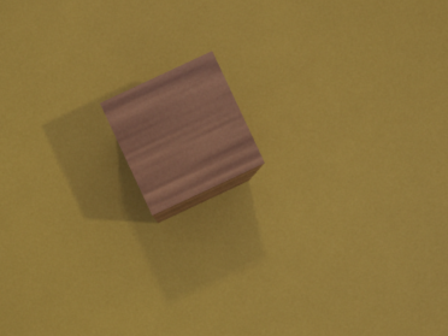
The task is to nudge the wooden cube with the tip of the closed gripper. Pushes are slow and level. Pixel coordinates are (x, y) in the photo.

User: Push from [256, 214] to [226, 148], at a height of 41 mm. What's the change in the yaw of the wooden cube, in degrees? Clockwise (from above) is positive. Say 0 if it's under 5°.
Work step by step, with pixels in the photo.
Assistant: In the photo, it goes mostly up.
The center of mass is at [182, 146].
The push's line passes right of the center of mass.
Pushing up, right of the center of mass, turns it counterclockwise.
Answer: -28
